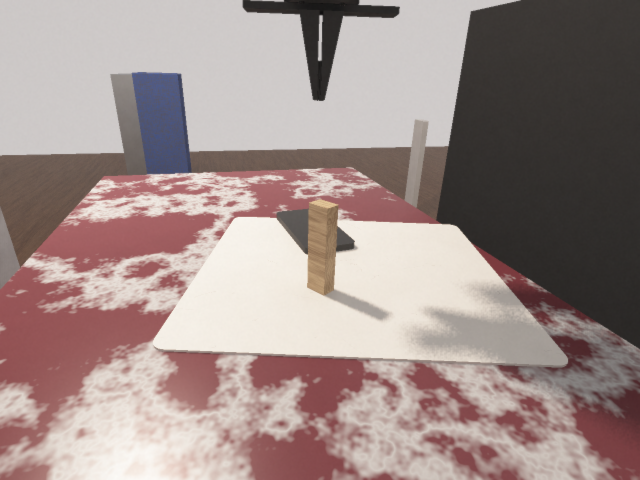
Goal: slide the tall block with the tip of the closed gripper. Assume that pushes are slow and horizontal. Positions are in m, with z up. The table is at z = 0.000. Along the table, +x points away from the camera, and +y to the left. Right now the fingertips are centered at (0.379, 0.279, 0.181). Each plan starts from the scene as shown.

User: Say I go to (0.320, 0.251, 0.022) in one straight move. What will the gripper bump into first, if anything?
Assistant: The tall block

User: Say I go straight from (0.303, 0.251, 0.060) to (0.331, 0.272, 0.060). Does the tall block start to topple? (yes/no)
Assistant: yes

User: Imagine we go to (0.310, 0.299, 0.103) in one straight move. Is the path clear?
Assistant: Yes.
